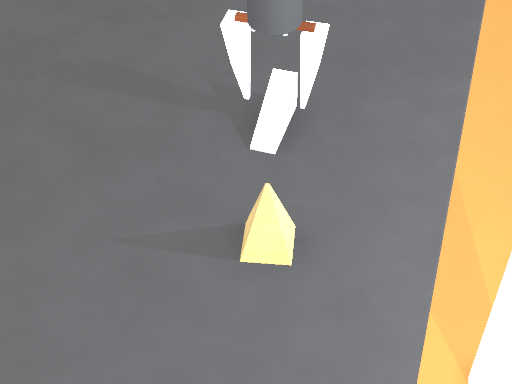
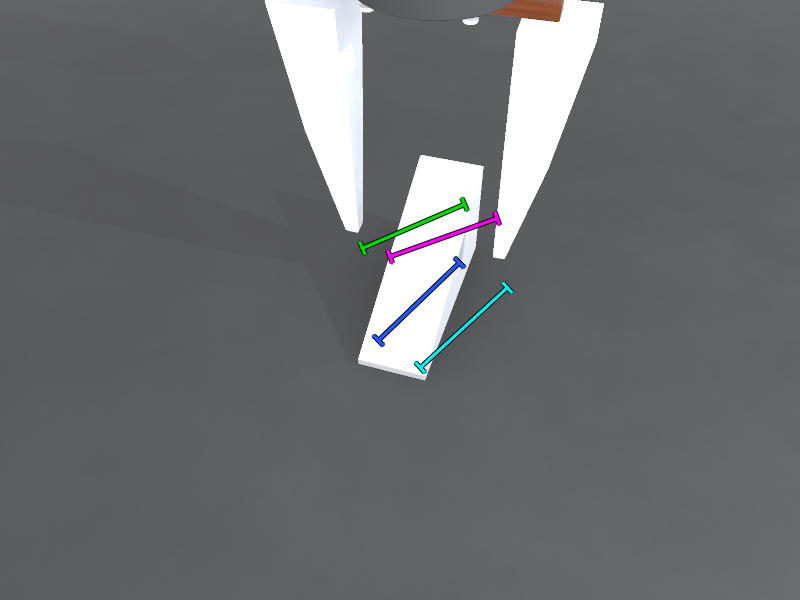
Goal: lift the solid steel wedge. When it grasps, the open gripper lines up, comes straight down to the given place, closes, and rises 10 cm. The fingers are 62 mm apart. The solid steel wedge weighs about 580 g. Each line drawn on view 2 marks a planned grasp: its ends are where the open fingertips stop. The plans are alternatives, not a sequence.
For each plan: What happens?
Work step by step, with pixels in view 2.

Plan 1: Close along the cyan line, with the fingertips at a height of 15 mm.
Open fingertips: [420, 367] and [507, 287]
Way in: clear.
Between the pads: nothing. They close 7 mm to the side of it.
Answer: The fingers miss it, and close on air.

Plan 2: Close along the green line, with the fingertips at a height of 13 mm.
Open fingertips: [362, 248] and [464, 204]
Way in: clear.
The fingers overlap it by 36 mm from their tips.
They meet a corner or a slope.
That's too steep for friction to hold.
Answer: It slips out as the fingers close.
